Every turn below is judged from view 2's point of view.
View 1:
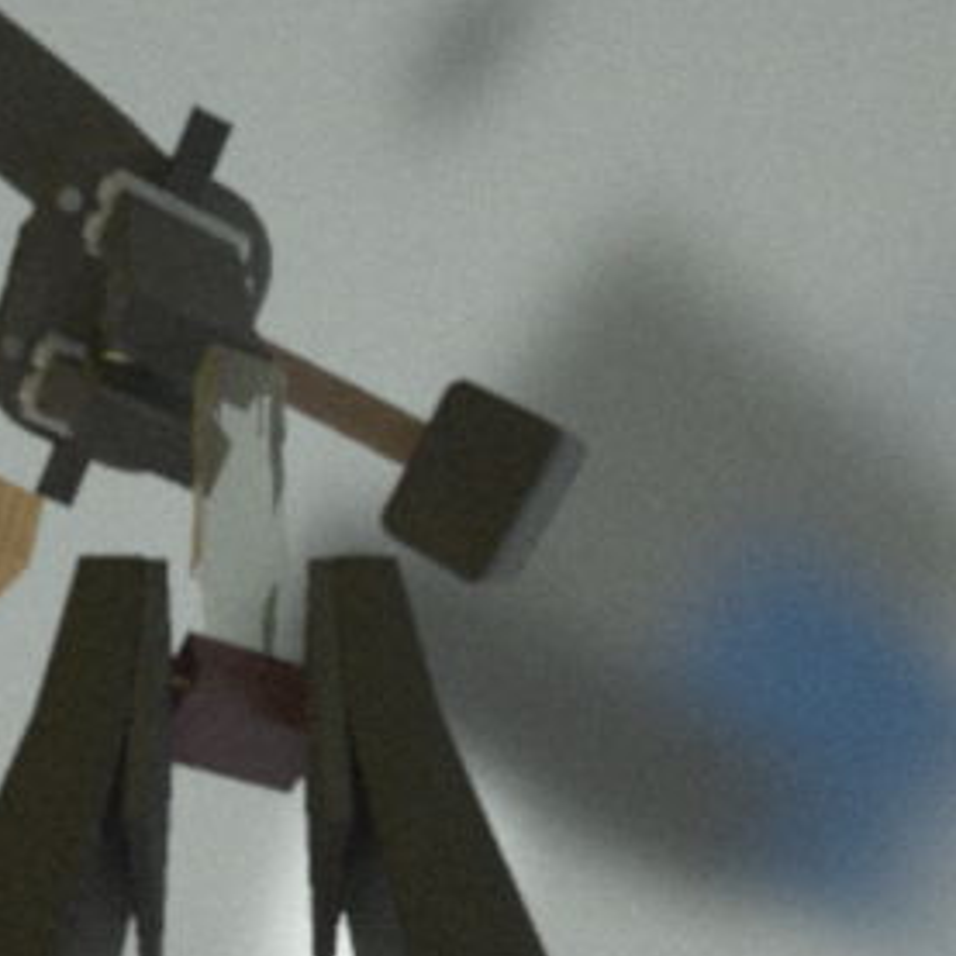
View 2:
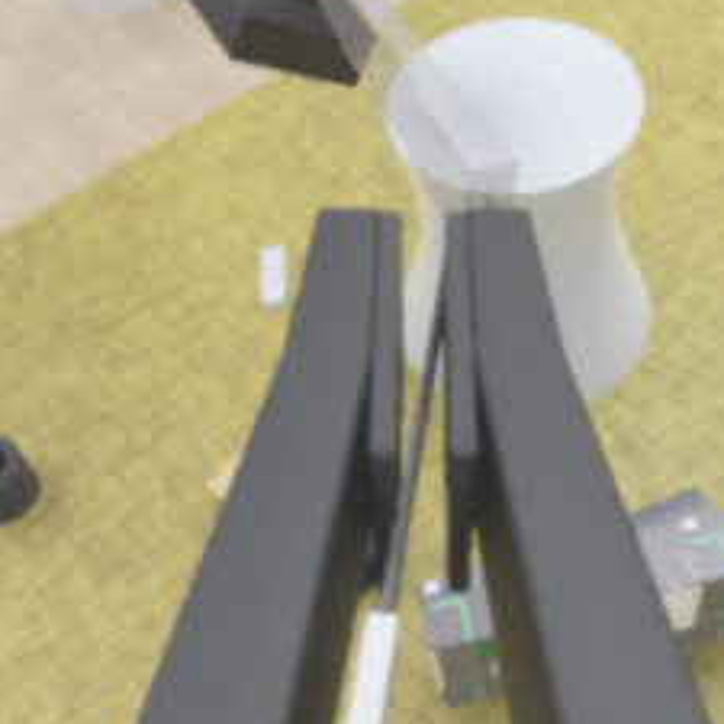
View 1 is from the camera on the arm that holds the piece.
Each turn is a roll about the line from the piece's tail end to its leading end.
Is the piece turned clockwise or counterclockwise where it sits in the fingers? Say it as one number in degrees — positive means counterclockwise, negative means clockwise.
22
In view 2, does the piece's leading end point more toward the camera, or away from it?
Toward
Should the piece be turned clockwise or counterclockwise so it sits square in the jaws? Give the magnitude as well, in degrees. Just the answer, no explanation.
Clockwise, 22°
